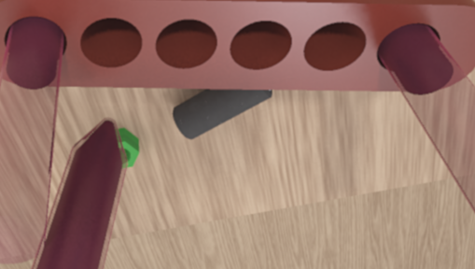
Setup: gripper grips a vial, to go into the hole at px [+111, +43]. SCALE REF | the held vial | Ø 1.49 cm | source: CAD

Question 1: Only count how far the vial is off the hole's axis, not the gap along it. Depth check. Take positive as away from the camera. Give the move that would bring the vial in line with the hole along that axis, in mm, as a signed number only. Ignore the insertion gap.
-18
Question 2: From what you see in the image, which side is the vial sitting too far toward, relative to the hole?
The left
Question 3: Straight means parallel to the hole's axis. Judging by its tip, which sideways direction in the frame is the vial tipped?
Right
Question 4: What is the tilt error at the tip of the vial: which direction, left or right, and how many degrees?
Right, 12°
